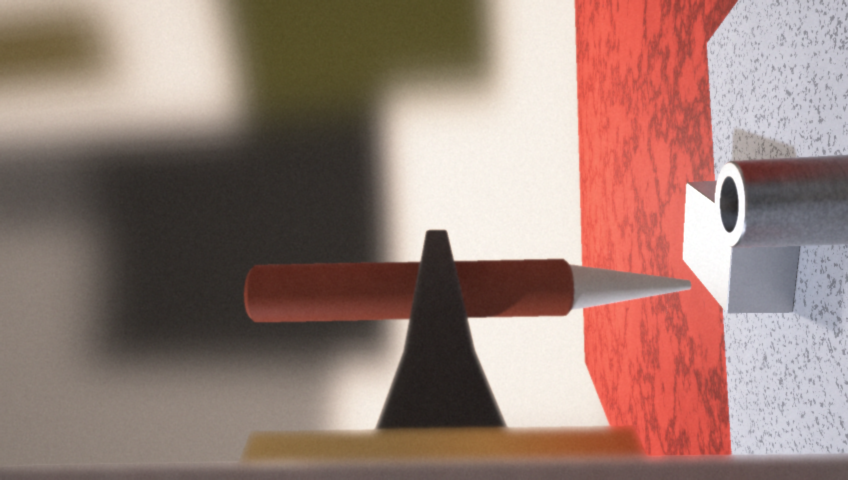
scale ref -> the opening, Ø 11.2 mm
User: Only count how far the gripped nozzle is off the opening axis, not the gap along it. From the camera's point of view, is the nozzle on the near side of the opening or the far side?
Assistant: The far side.
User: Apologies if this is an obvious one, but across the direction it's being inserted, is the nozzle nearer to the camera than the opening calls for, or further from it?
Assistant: further
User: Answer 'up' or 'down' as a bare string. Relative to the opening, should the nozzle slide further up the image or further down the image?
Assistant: up
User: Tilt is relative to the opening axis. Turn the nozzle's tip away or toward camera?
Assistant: toward
